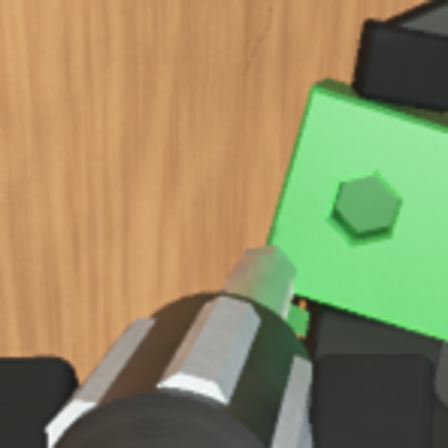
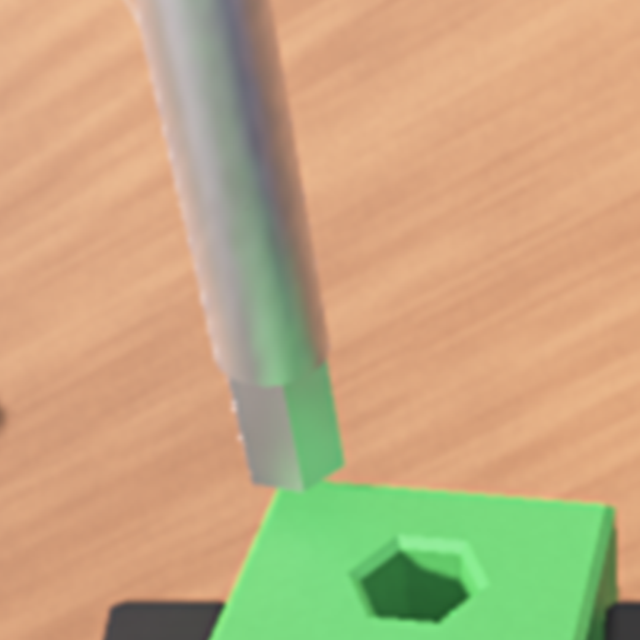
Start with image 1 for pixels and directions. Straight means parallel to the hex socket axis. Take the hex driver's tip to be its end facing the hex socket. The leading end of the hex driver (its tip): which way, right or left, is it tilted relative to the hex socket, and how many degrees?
Left, 3°
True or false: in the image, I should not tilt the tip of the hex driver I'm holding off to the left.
True
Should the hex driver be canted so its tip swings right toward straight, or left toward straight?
Right
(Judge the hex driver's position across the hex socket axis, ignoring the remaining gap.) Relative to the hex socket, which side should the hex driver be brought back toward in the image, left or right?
Right
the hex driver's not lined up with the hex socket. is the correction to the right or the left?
to the right
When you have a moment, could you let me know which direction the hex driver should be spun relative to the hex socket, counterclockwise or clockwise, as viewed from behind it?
Counterclockwise
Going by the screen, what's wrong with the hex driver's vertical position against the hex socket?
It's low
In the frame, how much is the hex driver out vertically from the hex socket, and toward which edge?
7.6 mm, toward the bottom edge
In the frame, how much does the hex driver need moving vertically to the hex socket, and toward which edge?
7.6 mm, toward the top edge
